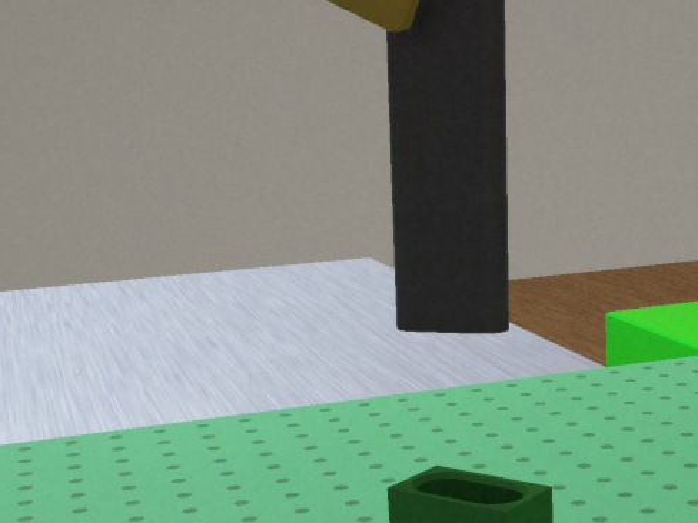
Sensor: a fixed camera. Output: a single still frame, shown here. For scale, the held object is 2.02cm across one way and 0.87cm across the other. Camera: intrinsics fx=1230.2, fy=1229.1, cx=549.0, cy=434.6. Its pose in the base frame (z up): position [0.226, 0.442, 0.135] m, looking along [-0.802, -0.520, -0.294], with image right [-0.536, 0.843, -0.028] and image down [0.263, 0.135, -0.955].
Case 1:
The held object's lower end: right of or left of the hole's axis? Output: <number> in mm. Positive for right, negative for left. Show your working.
Bottom at (452, 328), hole at (469, 487)
Gap along the axis ≈ 29.3 mm
Pushed straight in, it lands at (460, 485)
Its miss has a component of 8.3 px left
Scale that way ≈ 5.49 px/mm
Offset = 8.3 / 5.49 = 1.5 mm
Final answer: -1.5

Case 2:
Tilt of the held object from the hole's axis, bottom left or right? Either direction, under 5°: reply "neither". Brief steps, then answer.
Bottom at (452, 328)
50 mm back along its center line: (445, 30)
If it were straight, that would be at (437, 30)
The difference has a component of 8.4 px right
At about 6.08 px/mm, that's 8.4 / 6.08 = 1.4 mm
Its top leans asin(1.4 / 50) = 2° that way, so its bottom points left
Final answer: neither

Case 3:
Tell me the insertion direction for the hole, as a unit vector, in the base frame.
[0.00, 0.00, -1.00]

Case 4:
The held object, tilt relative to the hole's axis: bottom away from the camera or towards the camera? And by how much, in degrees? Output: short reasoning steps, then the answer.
If it were straight, the held object would be seen about 78° from end-on
It's seen about 81° from end-on
Its top leans 81 - 78 = 3° away from the camera, so its bottom points towards the camera
Final answer: towards, 3°

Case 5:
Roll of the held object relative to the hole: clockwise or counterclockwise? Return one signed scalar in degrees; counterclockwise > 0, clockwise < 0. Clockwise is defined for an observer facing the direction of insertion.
20

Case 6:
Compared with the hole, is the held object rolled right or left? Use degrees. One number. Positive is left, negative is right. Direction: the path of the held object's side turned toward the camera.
-20

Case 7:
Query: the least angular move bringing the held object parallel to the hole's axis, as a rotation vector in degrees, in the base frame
[0, 3, 0]

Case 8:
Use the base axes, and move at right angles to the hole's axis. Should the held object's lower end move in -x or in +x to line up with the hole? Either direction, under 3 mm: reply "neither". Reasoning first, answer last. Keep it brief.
Move right ≈ 1.5 mm, along [-0.60, 0.80, 0.00]
Move away from the camera ≈ -1.2 mm, along [-0.80, -0.60, 0.00]
x: 1.5 × -0.6 + -1.2 × -0.8 = 0.1 mm
Final answer: neither
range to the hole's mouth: 22.5 cm
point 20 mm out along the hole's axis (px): (463, 381)
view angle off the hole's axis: 71°
